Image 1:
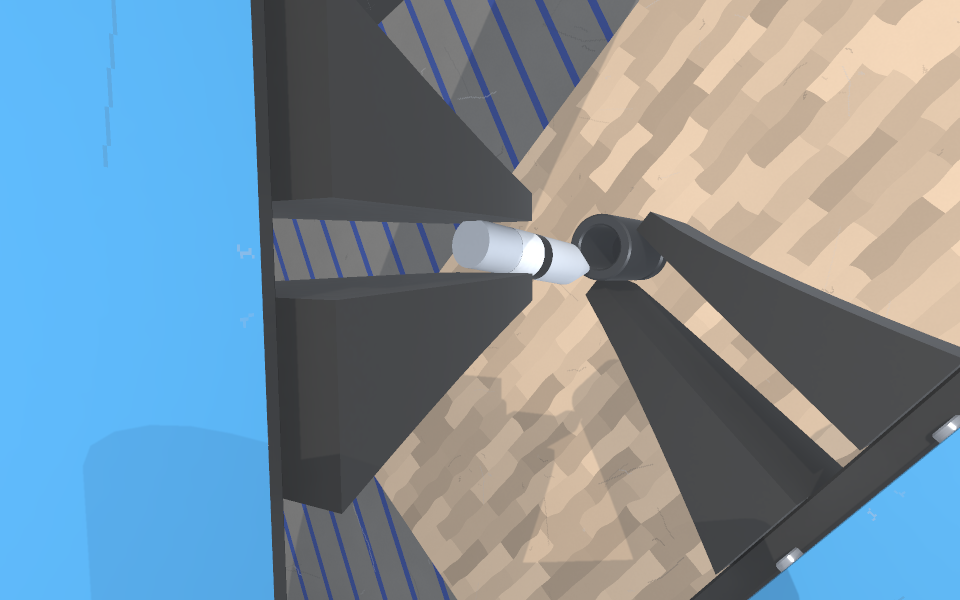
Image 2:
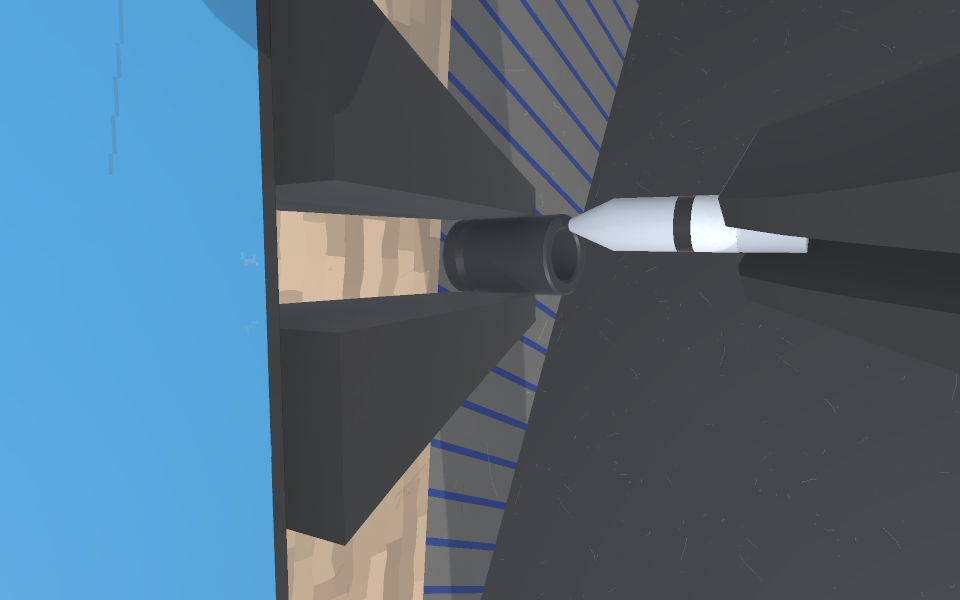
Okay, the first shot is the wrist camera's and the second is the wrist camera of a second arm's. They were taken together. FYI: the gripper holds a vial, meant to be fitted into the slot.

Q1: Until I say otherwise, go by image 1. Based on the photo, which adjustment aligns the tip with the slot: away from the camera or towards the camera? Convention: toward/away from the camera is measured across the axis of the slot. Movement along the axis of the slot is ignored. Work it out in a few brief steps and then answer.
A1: Image 1: tip at (585, 268), slot at (599, 247)
Image 2: tip at (570, 225), slot at (566, 254)
Let g be the gap along the axis, d the offset away from image 1's camera, and s the offset downward in image 1
s ≈ 4.6 mm
In image 1 it looks 2.5 mm out along the axis: 0.44 g + 0.9 d - 0.03 s = 2.5
In image 2 it looks 0.8 mm out along the axis: 0.87 g + 0.4 d - 0.3 s = 0.8
Solving: g = 1.5 mm, d = 2.2 mm
Answer: Towards
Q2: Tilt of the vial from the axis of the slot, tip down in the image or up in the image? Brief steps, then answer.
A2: Tip at (585, 268)
30 mm back along its center line: (494, 248)
If it were straight, that would be at (506, 266)
The difference has a component of 17.4 px up in the image
At about 5.67 px/mm, that's 17.4 / 5.67 = 3.1 mm
Its back end leans asin(3.1 / 30) = 6° that way, so its tip points down in the image
Answer: Down
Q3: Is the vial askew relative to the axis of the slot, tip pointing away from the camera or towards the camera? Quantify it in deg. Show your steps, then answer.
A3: If it were straight, the vial would be seen about 27° from end-on
It's seen about 33° from end-on
Its back end leans 33 - 27 = 6° away from the camera, so its tip points towards the camera
Answer: Towards, 6 degrees
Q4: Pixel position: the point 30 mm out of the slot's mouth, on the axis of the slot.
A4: (522, 240)
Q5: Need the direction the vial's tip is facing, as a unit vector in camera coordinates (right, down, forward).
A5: [0.65, 0.08, 0.76]
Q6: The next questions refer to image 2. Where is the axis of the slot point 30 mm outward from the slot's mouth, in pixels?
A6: (745, 252)
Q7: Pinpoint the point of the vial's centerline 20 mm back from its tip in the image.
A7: (691, 224)
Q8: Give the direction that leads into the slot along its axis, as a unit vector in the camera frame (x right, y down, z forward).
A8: [-0.80, -0.03, 0.60]
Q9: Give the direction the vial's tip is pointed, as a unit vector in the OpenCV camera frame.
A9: [-0.88, -0.05, 0.48]
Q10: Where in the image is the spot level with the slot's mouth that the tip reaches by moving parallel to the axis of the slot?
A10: (563, 225)
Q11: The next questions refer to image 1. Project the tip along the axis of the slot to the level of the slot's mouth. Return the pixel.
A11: (588, 268)
